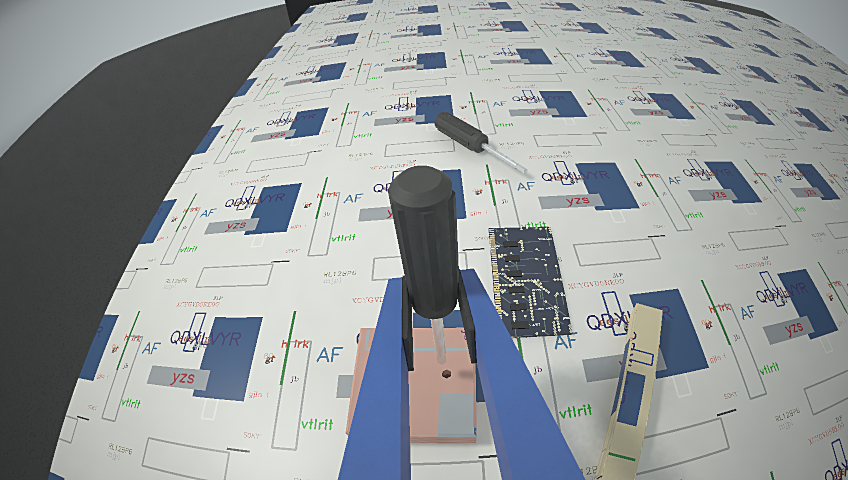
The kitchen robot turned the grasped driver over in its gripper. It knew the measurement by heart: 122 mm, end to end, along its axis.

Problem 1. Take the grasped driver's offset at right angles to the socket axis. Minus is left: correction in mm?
1.9 mm
